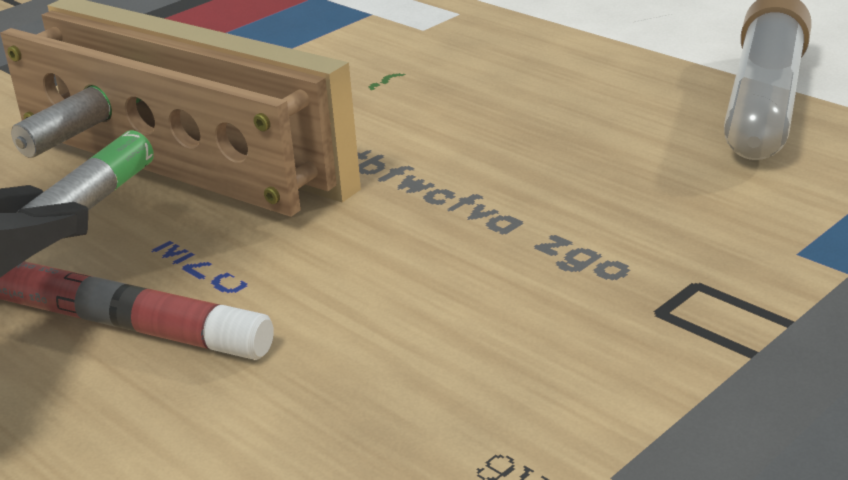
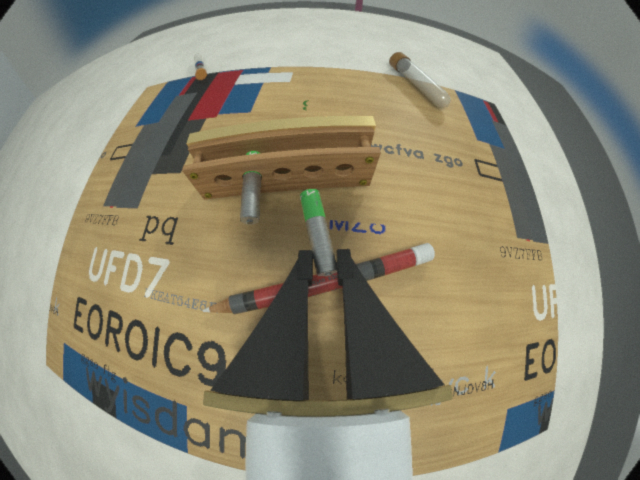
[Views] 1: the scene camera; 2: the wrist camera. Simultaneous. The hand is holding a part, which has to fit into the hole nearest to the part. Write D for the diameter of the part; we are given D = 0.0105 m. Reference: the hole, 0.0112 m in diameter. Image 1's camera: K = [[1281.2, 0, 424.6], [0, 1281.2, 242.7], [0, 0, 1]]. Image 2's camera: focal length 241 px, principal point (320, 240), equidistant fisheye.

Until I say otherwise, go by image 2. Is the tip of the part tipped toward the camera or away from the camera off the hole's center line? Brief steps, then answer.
If it were straight, the part would be seen about 58° from end-on
It's seen about 61° from end-on
Its rear end leans 61 - 58 = 3° away from the camera, so its tip points toward the camera
Answer: toward

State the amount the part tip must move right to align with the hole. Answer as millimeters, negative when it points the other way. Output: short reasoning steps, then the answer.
Tip at (309, 193), hole at (313, 171)
Gap along the axis ≈ 14.6 mm
Pushed straight in, it lands at (307, 171)
Its miss has a component of 5.5 px left
Scale that way ≈ 1.77 px/mm
Offset = 5.5 / 1.77 = 3.1 mm
Answer: 3.1
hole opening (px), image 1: (184, 128)
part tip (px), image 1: (138, 147)
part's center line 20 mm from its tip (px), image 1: (91, 182)
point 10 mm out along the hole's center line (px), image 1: (159, 143)
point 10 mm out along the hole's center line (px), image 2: (314, 186)
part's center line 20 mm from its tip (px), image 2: (317, 227)
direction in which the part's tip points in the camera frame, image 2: [-0.21, -0.93, 0.31]
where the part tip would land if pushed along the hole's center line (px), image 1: (176, 125)

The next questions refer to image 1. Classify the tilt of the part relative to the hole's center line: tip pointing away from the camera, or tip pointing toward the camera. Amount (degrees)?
5 degrees away

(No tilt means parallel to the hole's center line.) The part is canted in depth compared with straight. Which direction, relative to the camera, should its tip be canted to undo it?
Toward the camera

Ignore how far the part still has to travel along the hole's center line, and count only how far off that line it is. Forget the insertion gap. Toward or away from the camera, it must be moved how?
Toward the camera
